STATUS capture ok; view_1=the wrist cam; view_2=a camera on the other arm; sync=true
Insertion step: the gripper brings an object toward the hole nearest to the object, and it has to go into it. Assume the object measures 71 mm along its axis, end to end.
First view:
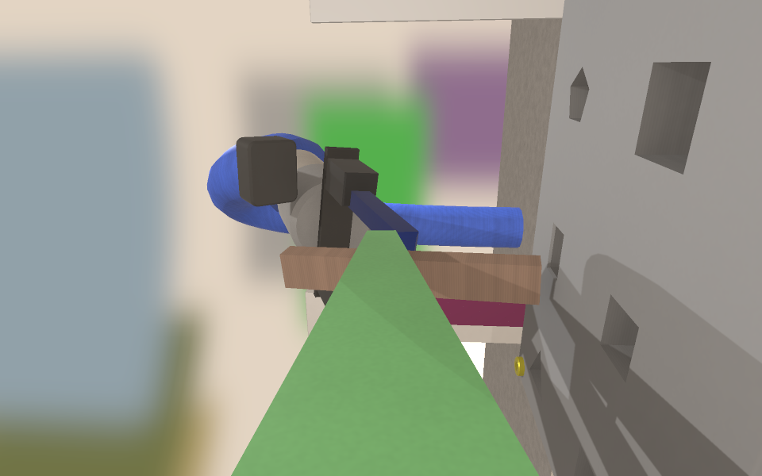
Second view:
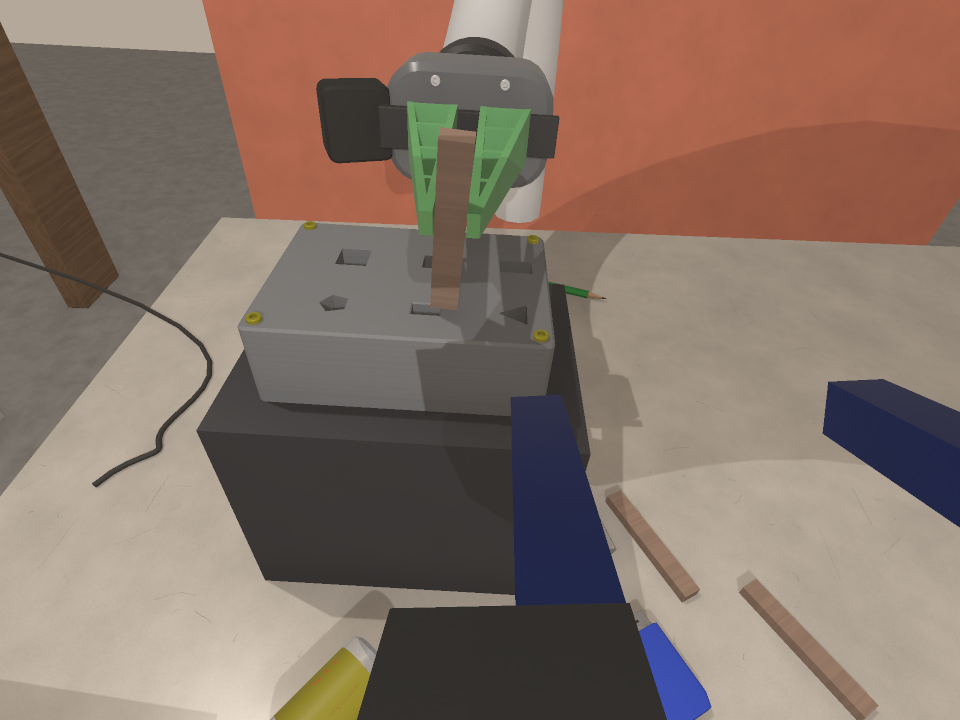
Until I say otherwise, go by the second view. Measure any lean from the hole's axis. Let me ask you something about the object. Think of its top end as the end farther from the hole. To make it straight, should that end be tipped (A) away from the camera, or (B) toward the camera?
A

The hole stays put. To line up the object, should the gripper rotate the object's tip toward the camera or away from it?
Rotate the tip 12° toward the camera.

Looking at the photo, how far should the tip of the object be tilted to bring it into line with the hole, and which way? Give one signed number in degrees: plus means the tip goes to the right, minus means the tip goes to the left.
3°

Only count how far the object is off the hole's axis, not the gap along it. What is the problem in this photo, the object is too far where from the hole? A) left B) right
B
